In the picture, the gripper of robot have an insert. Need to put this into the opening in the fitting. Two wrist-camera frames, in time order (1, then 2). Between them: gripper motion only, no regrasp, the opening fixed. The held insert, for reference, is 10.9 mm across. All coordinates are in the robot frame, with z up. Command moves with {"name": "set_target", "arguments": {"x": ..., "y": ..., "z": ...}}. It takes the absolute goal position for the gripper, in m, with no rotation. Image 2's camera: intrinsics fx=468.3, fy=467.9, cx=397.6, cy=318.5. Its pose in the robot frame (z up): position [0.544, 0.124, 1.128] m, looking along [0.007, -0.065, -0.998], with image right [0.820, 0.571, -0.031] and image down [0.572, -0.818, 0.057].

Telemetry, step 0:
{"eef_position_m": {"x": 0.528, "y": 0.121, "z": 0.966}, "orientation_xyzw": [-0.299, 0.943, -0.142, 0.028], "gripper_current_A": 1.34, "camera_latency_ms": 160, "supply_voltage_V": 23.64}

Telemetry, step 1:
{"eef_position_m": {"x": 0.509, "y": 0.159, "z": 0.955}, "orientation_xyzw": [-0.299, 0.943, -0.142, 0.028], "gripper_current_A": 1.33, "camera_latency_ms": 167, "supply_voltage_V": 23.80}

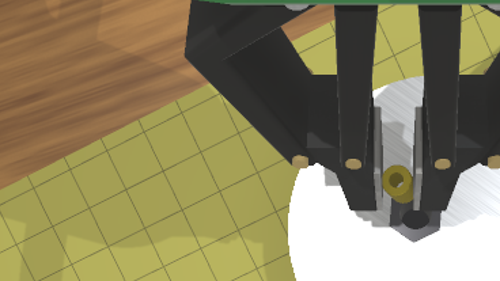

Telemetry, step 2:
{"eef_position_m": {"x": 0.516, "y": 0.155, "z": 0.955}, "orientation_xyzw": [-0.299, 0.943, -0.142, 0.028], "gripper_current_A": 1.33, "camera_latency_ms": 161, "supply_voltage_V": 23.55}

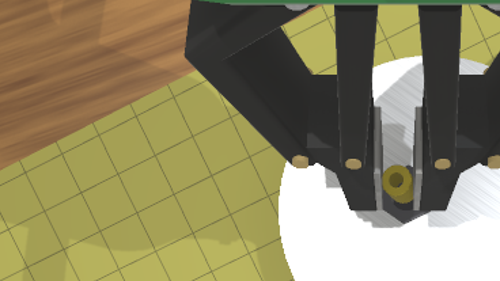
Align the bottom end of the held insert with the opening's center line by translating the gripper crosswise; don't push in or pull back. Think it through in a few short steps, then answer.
Now at {"x": 0.516, "y": 0.155, "z": 0.955}
Move by {"x": 0.001, "y": 0.000, "z": 0.000}
x: 0.516 + 0.001 = 0.517
y: 0.155 + 0.000 = 0.155
z: 0.955 + 0.000 = 0.955
So: {"name": "set_target", "arguments": {"x": 0.517, "y": 0.155, "z": 0.955}}
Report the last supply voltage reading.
23.55 V
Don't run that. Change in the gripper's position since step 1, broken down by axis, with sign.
{"x": 0.007, "y": -0.004, "z": 0.000}
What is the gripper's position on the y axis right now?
0.155
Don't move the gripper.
{"name": "set_target", "arguments": {"x": 0.516, "y": 0.155, "z": 0.955}}
